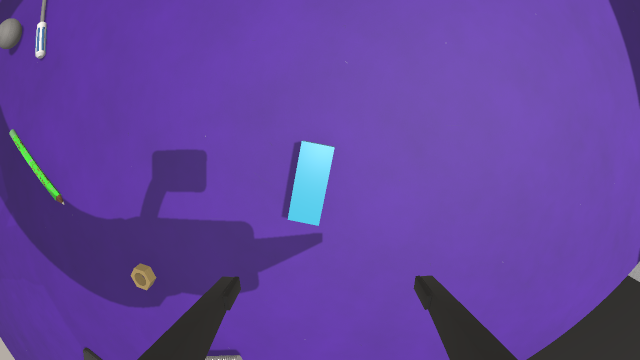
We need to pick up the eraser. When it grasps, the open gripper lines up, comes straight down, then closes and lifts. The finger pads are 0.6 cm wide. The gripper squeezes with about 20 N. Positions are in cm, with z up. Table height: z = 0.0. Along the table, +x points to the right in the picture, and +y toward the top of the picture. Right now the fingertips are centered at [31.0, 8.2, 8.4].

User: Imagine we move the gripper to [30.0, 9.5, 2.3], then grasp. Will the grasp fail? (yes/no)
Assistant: yes

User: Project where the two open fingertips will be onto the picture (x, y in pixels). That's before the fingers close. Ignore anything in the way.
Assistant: [252, 210] and [370, 209]

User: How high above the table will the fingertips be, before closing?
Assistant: 2.3 cm

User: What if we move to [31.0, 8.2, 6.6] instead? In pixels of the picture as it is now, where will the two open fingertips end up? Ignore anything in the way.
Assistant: [251, 263] and [403, 262]

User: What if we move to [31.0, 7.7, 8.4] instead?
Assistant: [242, 293] and [413, 292]
